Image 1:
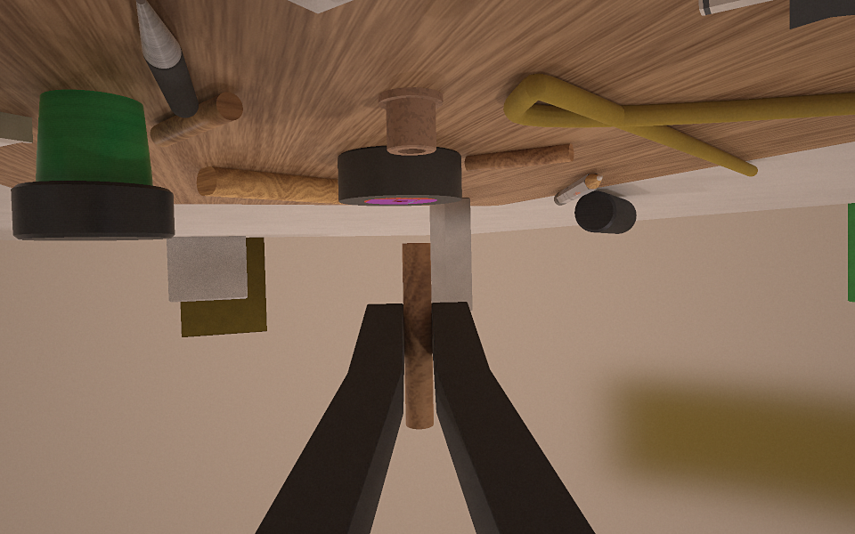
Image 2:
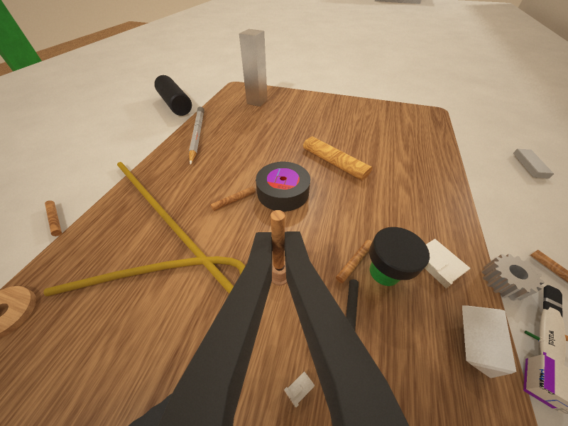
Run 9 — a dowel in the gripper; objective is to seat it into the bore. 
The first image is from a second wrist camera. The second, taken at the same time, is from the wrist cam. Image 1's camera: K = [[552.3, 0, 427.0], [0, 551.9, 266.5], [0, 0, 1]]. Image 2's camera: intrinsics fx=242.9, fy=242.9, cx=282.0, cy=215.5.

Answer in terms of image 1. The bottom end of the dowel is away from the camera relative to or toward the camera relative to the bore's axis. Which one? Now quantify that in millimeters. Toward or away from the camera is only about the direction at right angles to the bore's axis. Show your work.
Image 1: tip at (416, 243), bore at (411, 151)
Image 2: tip at (278, 264), bore at (279, 266)
Let g be the gap along the axis, d the offset away from image 1's camera, and s the offset to the right in image 1
s ≈ 0.6 mm
In image 1 it looks 22.2 mm out along the axis: 0.98 g + 0.18 d = 22.2
In image 2 it looks 1.3 mm out along the axis: 0.48 g + 0.88 d = 1.3
Solving: g = 24.9 mm, d = -12.1 mm
Answer: 12.1 mm toward

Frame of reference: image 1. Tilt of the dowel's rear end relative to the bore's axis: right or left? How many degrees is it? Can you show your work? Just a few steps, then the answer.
Tip at (416, 243)
30 mm back along its center line: (418, 363)
If it were straight, that would be at (419, 364)
The difference has a component of 0.4 px left
At about 4.02 px/mm, that's 0.4 / 4.02 = 0.1 mm
Its rear end leans asin(0.1 / 30) = 0° that way
Answer: 0°

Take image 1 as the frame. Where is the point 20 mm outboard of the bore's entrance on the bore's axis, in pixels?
(413, 226)

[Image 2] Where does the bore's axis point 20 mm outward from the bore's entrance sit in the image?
(279, 251)

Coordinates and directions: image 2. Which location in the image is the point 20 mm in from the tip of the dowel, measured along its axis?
(278, 245)

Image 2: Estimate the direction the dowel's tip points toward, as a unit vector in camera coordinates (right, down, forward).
[0.00, 0.67, 0.74]

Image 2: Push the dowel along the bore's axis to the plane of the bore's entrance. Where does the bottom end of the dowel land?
(279, 281)

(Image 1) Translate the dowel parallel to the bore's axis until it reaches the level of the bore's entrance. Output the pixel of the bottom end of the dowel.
(413, 142)

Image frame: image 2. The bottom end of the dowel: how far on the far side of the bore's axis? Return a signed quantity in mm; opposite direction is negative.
-12.1
